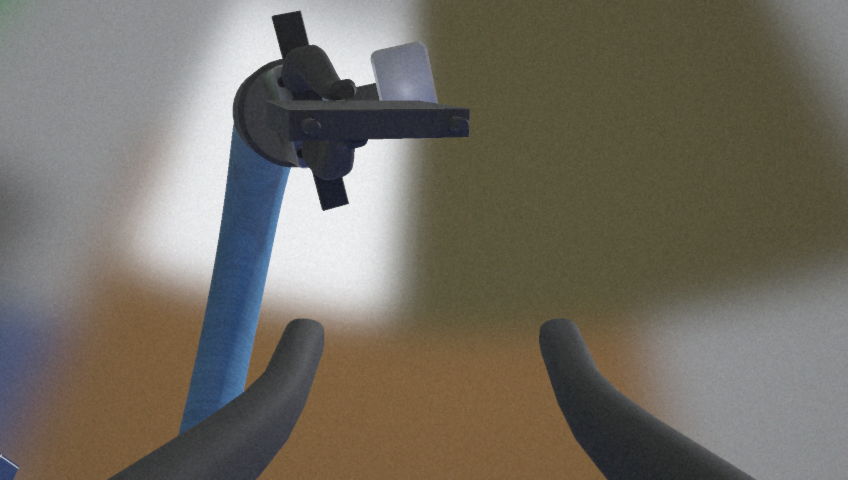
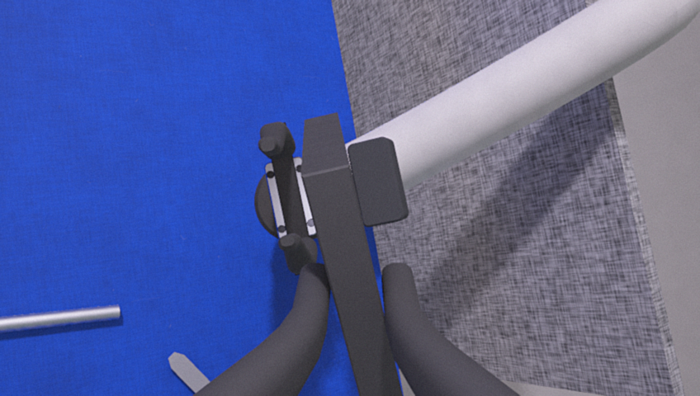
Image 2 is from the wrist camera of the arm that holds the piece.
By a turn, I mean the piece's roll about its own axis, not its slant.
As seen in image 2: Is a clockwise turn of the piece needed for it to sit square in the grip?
yes

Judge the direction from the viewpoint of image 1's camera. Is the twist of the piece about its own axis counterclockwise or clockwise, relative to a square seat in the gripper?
clockwise

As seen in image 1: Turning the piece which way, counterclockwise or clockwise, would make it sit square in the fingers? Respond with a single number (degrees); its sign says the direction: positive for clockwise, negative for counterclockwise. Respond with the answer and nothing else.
-12

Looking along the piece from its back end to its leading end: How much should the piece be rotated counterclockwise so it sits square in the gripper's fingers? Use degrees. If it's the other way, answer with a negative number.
-12
